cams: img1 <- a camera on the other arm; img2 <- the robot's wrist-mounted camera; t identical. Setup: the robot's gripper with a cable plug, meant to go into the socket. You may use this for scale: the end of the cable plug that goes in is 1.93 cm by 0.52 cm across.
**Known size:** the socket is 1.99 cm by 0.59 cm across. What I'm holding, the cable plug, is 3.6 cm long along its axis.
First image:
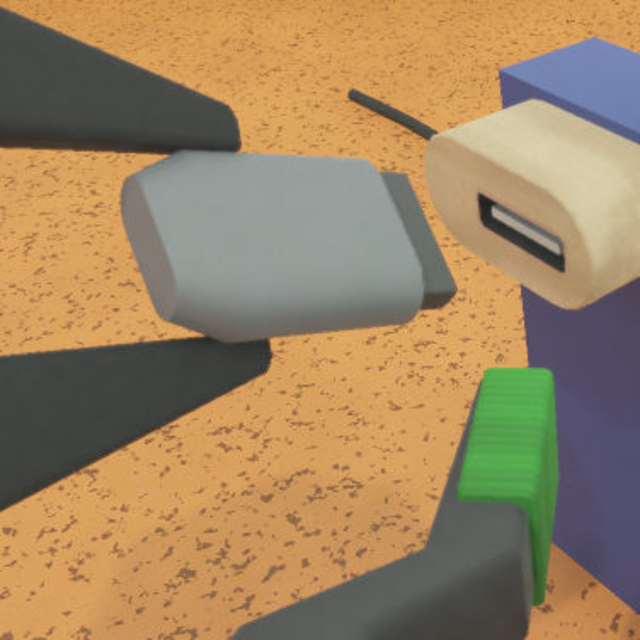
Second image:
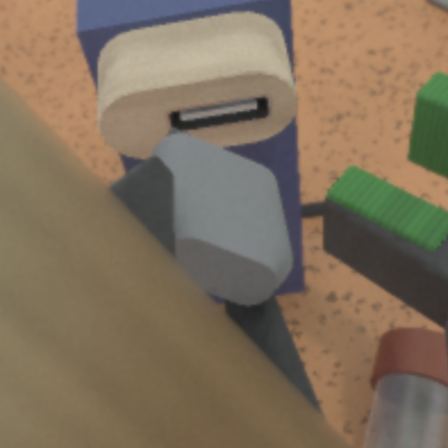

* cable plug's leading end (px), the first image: (424, 240)
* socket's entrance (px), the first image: (520, 232)
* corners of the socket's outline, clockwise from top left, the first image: (476, 190), (563, 240), (566, 275), (480, 224)
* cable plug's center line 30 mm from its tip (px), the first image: (200, 246)
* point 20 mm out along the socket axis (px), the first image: (404, 285)
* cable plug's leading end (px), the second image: (213, 158)
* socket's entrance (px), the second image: (219, 114)
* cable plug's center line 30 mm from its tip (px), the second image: (218, 250)
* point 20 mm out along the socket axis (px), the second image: (230, 191)
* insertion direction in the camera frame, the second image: [-0.08, -0.80, 0.59]
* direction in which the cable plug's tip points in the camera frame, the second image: [-0.01, -0.54, 0.84]
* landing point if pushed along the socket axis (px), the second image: (206, 102)
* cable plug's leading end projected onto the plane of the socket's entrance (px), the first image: (508, 203)

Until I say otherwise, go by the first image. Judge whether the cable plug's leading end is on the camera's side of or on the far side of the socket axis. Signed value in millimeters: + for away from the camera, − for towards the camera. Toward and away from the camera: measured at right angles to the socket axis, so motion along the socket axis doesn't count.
-0.5

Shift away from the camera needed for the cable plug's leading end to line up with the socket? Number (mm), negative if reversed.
0.5

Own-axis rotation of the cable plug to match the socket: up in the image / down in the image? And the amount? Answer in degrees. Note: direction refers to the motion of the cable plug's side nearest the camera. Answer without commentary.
up, 35 degrees

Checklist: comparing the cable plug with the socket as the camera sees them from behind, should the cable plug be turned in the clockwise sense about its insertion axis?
No

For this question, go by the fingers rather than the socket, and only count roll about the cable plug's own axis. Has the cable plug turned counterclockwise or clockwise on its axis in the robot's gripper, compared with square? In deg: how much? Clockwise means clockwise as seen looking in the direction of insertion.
counterclockwise, 28 degrees

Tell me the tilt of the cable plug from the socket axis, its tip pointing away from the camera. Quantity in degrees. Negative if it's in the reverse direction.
12

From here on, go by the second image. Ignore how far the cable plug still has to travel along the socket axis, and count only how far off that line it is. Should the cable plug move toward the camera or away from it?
away

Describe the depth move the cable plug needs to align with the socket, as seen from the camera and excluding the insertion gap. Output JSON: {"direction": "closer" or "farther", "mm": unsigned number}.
{"direction": "farther", "mm": 3.8}
